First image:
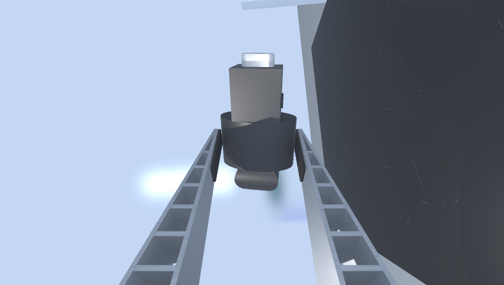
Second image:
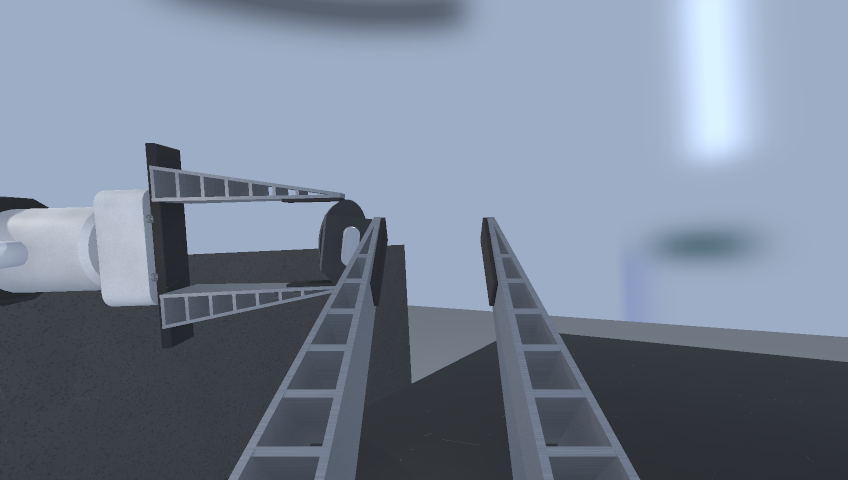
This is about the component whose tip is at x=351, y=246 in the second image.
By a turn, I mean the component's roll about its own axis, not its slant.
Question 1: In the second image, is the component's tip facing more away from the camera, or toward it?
toward
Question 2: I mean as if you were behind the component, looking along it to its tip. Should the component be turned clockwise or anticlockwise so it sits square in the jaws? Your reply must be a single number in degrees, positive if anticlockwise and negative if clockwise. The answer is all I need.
-8
